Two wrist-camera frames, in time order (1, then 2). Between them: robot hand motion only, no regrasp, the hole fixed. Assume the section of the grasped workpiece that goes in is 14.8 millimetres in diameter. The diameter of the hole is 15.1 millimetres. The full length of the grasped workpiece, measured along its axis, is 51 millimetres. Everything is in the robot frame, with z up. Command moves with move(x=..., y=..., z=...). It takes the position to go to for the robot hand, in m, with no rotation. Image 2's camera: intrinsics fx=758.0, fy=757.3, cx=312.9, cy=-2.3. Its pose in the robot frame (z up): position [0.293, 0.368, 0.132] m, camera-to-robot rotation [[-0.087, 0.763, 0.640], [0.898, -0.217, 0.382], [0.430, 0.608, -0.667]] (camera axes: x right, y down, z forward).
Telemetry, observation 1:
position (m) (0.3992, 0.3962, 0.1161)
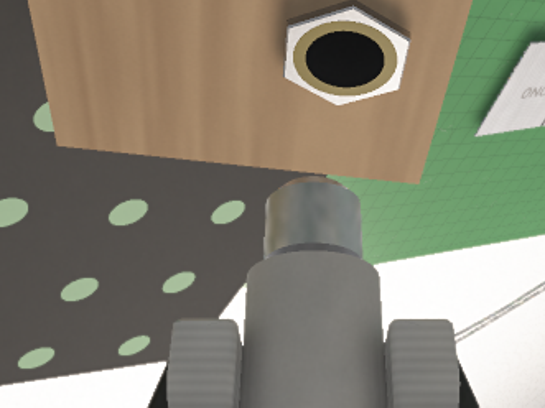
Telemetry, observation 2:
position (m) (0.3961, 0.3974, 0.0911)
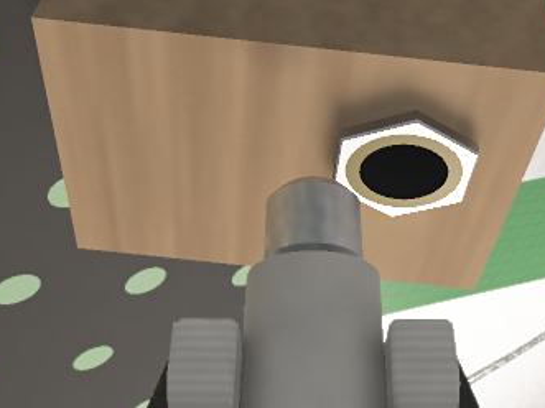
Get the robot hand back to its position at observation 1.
move(x=0.3992, y=0.3962, z=0.1161)
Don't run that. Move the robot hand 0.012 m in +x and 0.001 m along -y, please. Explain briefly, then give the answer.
Now at (0.3961, 0.3974, 0.0911)
Move by (0.0120, -0.0010, 0.0000)
x: 0.3961 + 0.0120 = 0.4081
y: 0.3974 - 0.0010 = 0.3964
z: 0.0911 + 0.0000 = 0.0911
Answer: move(x=0.4081, y=0.3964, z=0.0911)
